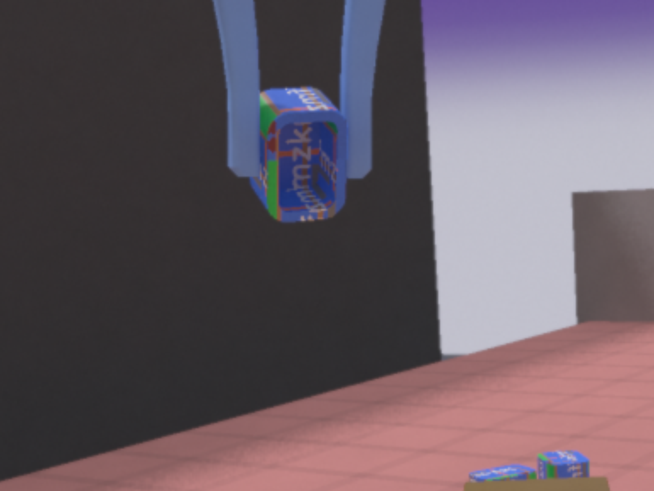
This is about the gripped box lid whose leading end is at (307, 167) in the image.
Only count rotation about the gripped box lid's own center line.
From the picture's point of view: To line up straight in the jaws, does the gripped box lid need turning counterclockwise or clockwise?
Clockwise
